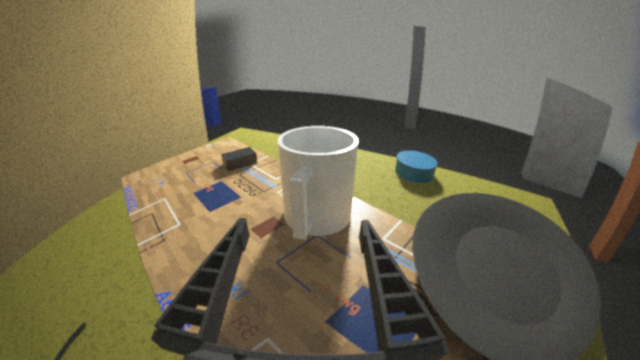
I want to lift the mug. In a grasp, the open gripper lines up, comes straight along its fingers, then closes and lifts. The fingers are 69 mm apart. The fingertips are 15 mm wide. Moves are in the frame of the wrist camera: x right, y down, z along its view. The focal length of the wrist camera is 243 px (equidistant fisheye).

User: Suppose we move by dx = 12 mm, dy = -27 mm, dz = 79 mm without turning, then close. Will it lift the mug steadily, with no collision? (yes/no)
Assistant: yes

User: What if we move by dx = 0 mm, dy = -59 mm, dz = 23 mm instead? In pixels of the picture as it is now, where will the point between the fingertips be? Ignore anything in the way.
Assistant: [305, 138]

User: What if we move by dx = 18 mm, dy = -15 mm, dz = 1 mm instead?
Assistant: [333, 203]

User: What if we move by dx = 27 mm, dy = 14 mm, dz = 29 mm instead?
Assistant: [342, 238]

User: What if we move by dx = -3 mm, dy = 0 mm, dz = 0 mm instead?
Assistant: [298, 228]

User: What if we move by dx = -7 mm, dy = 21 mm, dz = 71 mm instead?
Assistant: [301, 236]

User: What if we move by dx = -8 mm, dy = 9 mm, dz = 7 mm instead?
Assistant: [291, 239]

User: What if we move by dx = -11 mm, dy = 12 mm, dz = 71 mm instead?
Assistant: [296, 226]

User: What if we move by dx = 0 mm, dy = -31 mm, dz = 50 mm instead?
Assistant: [307, 178]
